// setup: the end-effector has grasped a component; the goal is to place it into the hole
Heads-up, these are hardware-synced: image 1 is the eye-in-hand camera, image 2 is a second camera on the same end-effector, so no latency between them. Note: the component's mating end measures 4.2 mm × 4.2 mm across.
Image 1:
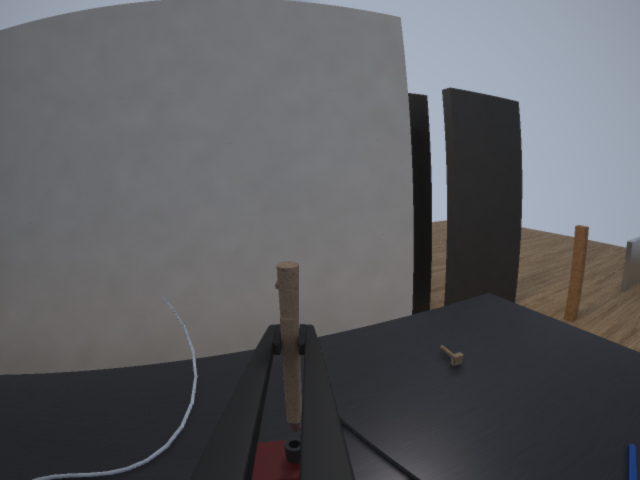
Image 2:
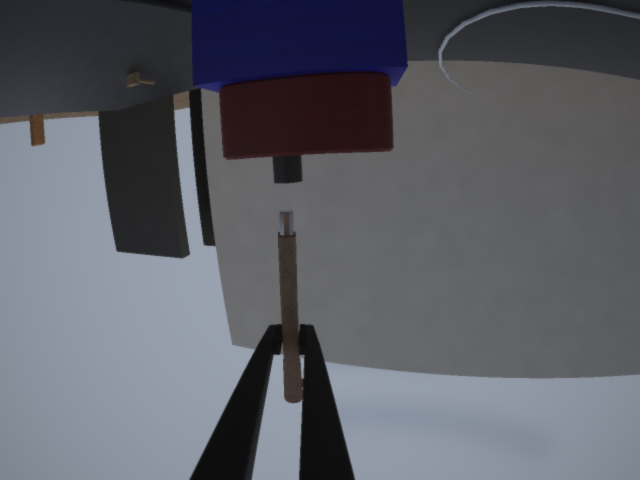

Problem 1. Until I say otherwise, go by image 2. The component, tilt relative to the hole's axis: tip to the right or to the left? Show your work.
Tip at (286, 210)
50 mm back along its center line: (291, 352)
If it were straight, that would be at (298, 348)
The difference has a component of 7.0 px to the left
At about 2.81 px/mm, that's 7.0 / 2.81 = 2.5 mm
Its rear end leans asin(2.5 / 50) = 3° that way, so its tip points to the right
Answer: Right

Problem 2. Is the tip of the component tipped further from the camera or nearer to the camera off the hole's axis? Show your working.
Tip at (286, 210)
50 mm back along its center line: (291, 352)
If it were straight, that would be at (298, 348)
The difference has a component of 3.3 px nearer to the camera
At about 1.56 px/mm, that's 3.3 / 1.56 = 2.1 mm
Its rear end leans asin(2.1 / 50) = 2° that way, so its tip points further from the camera
Answer: Further

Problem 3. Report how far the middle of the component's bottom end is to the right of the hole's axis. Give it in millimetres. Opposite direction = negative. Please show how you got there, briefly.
Tip at (286, 210), hole at (288, 181)
Gap along the axis ≈ 9.0 mm
Pushed straight in, it lands at (284, 181)
Its miss has a component of 4.2 px to the left
Scale that way ≈ 3.31 px/mm
Offset = 4.2 / 3.31 = 1.3 mm
Answer: -1.3
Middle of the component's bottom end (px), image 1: (295, 428)
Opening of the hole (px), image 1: (294, 443)
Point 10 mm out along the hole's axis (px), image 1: (292, 427)
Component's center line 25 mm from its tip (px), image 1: (292, 381)
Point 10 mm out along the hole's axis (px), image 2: (290, 214)
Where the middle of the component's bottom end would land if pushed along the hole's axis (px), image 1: (297, 443)
